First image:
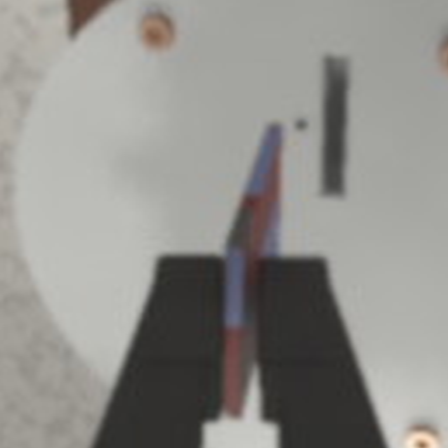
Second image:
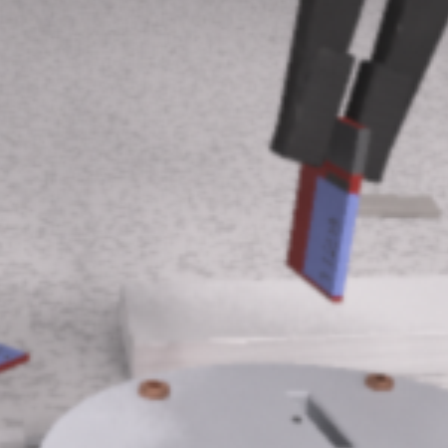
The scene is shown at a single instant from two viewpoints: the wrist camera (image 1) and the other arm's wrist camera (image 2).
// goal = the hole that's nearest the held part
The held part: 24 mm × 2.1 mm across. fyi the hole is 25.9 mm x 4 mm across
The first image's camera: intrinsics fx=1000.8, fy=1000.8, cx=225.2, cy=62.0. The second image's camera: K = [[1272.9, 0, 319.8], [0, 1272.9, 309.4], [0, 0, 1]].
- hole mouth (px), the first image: (334, 127)
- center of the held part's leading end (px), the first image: (273, 199)
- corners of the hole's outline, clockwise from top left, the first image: (324, 55), (349, 57), (342, 195), (319, 193)
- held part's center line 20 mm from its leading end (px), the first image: (250, 277)
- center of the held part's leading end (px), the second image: (312, 284)
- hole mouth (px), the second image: (322, 419)
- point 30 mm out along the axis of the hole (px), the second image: (342, 274)
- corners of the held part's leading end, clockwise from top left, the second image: (285, 265), (294, 266), (342, 303), (331, 303)
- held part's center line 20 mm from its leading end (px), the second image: (328, 180)
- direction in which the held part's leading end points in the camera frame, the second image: [-0.15, 0.95, 0.28]
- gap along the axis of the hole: 27.4 mm
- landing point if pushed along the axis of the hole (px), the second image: (294, 416)
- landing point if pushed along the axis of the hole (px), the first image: (303, 114)
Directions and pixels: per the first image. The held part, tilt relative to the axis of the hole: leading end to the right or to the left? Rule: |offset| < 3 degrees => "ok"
ok
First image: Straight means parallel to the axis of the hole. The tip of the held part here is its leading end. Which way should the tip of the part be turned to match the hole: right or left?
Right
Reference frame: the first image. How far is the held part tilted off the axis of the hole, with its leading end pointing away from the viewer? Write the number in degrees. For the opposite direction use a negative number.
2
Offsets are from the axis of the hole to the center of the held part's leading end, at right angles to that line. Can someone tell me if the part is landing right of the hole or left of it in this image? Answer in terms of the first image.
It's landing left of it.
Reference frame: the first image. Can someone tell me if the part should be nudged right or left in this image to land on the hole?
It should be nudged right.
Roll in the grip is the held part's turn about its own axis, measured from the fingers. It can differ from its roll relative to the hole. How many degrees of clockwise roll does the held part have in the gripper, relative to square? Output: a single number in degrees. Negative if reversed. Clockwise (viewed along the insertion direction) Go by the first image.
0
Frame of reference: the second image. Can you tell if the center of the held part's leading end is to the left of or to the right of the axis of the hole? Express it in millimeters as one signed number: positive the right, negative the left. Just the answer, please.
-5.5
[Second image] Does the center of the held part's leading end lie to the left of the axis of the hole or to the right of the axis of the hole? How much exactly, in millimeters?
5.5 mm left
